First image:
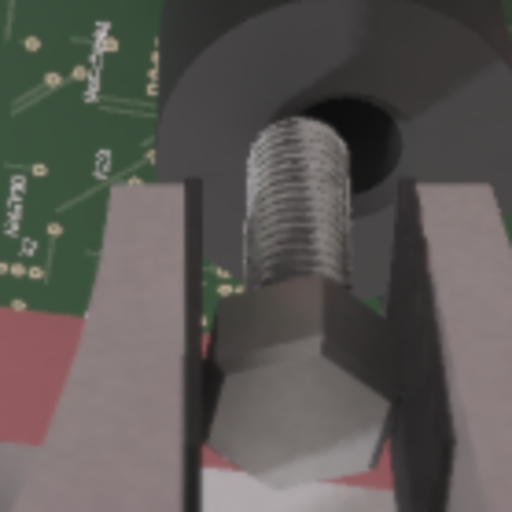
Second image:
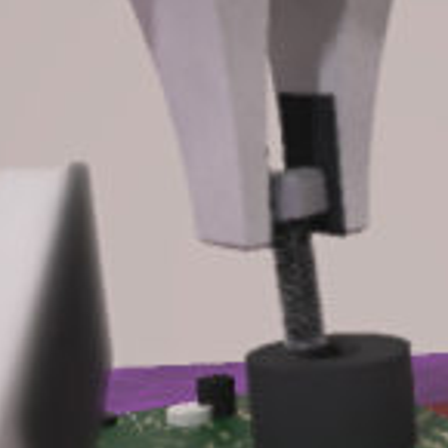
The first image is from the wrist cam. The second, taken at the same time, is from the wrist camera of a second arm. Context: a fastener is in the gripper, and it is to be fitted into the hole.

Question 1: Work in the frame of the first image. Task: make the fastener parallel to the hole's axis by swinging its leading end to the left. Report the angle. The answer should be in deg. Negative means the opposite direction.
2
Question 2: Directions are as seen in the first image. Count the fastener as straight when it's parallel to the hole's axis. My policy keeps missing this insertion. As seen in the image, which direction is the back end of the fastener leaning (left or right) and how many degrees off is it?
Left, 2 degrees
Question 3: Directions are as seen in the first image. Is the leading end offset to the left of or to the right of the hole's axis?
Left
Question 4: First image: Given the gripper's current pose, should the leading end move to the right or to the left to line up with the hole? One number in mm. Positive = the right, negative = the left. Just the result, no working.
2.6
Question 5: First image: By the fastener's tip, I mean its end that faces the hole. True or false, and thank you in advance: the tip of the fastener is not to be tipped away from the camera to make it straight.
True
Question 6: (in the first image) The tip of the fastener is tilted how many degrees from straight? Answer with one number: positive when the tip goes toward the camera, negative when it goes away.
-2°
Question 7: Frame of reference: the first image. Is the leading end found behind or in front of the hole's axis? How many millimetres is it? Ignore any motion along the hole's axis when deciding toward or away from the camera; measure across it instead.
In front, 1.3 mm
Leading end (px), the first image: (298, 157)
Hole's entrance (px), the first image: (342, 158)
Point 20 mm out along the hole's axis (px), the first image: (366, 381)
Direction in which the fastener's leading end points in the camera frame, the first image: [0.04, -0.63, 0.77]
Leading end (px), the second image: (306, 344)
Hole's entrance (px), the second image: (327, 350)
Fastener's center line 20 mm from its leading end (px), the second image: (286, 199)
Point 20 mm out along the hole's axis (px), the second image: (315, 205)
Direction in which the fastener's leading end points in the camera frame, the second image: [0.12, 0.97, 0.19]
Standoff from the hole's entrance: 1.2 mm
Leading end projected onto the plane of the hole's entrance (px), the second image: (306, 353)
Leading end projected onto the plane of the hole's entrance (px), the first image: (297, 145)
